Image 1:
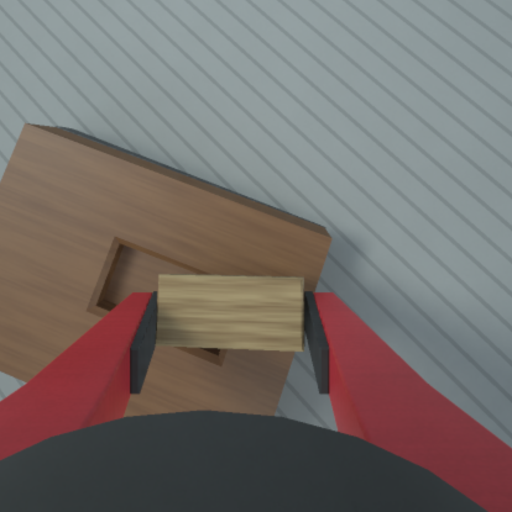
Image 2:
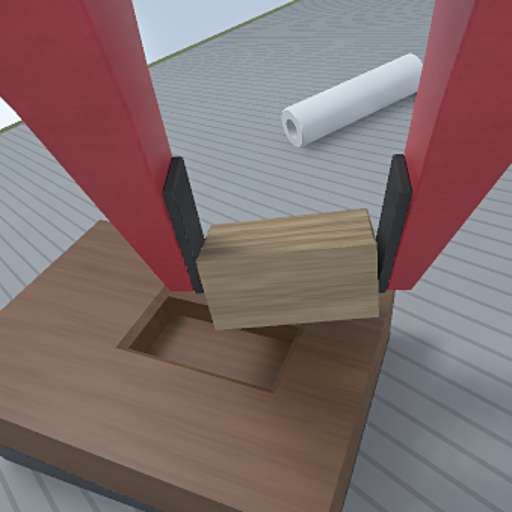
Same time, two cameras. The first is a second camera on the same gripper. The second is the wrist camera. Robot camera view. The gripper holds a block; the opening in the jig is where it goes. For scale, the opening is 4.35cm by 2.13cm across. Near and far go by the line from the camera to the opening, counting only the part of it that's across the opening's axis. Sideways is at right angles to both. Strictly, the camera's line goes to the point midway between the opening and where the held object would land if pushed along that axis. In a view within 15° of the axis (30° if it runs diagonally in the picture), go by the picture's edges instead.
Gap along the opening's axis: 9.6 mm
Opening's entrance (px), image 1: (166, 300)
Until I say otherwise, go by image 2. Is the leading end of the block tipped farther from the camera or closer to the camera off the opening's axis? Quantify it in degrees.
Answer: 12 degrees closer
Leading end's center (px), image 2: (296, 304)
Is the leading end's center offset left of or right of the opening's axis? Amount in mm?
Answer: 23.6 mm right
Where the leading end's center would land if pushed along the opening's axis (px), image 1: (240, 298)
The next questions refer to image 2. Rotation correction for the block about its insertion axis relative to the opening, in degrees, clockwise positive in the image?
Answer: +20
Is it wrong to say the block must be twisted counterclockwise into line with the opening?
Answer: Yes
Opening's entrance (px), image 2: (212, 333)
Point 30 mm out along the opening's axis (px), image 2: (187, 250)
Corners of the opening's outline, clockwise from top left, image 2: (166, 291), (299, 322), (270, 385), (125, 343)
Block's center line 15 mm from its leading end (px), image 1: (231, 310)
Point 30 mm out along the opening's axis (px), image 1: (144, 329)
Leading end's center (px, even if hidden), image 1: (238, 306)
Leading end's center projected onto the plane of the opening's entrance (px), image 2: (299, 327)
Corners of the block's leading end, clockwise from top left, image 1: (178, 275), (302, 278), (302, 339), (174, 334)
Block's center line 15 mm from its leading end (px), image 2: (289, 254)
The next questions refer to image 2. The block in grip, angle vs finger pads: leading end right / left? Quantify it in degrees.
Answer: 7 degrees right
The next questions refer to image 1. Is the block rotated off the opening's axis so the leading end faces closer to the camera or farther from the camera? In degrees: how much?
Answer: 8 degrees farther
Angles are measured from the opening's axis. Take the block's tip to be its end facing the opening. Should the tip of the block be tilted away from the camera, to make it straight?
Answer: No
